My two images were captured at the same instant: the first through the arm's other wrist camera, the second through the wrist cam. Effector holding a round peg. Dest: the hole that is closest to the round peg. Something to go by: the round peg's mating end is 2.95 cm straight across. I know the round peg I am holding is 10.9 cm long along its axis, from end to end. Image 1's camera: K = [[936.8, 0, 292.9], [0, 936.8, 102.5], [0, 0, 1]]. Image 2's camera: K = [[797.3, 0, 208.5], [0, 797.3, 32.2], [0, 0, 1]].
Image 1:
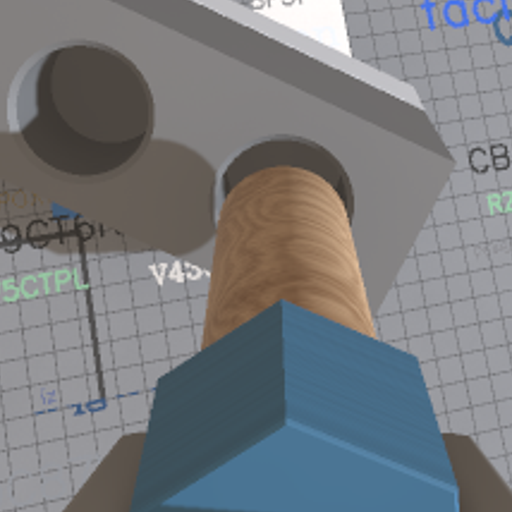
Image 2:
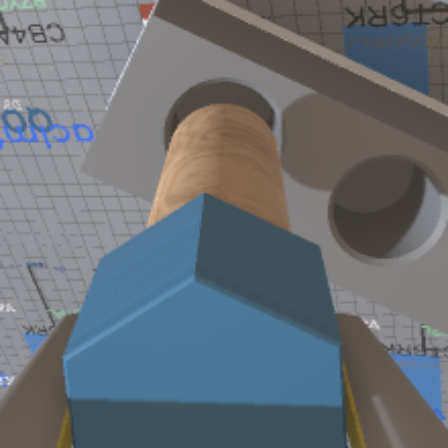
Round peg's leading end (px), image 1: [283, 228]
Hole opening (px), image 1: [281, 204]
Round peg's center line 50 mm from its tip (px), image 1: [288, 334]
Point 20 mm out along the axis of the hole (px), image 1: [280, 232]
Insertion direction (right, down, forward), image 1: [0.00, -0.20, 0.98]
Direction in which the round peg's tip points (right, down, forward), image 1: [-0.03, -0.24, 0.97]
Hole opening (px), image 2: [224, 136]
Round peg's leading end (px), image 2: [223, 157]
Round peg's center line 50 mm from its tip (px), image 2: [218, 236]
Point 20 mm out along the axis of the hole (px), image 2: [226, 162]
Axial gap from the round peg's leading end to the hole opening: 16.8 mm
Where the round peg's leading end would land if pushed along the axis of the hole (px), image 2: [222, 136]
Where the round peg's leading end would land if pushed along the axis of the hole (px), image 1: [284, 205]

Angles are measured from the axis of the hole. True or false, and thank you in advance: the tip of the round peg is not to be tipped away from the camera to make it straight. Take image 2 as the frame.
True

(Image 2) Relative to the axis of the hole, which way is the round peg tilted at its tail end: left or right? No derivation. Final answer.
Left

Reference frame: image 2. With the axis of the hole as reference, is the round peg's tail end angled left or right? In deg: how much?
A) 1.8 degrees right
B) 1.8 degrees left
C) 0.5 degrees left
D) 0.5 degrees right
B

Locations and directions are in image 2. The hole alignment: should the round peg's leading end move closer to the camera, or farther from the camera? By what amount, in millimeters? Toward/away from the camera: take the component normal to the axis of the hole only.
Farther, 0.2 mm

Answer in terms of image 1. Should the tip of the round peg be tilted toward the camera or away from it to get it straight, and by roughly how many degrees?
Away from the camera, 1.9°
